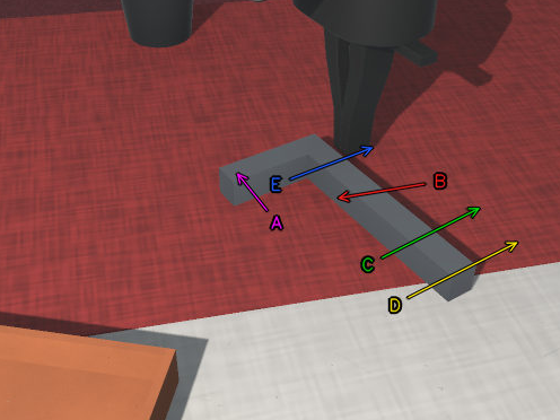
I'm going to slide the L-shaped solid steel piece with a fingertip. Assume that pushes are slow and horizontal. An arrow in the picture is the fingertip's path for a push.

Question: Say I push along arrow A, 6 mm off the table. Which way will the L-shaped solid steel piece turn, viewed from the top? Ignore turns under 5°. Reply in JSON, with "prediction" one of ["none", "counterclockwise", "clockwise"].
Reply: {"prediction": "clockwise"}
